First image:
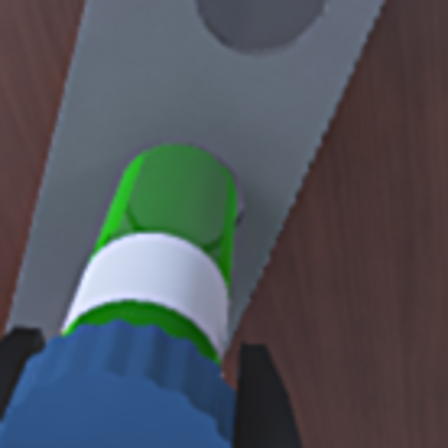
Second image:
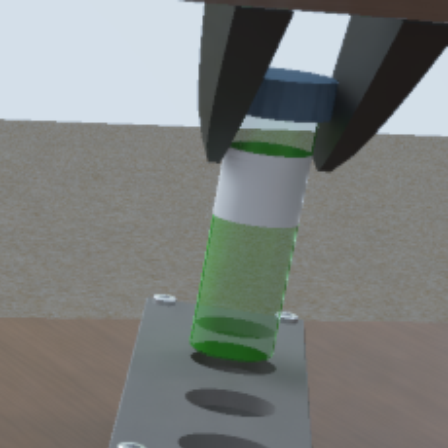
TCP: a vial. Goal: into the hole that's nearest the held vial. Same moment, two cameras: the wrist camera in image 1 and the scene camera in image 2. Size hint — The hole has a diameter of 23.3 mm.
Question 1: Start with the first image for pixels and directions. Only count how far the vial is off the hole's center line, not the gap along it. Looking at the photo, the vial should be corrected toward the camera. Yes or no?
No

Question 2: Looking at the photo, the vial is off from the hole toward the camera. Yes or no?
Yes

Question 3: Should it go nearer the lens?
No

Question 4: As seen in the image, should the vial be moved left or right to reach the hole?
Right
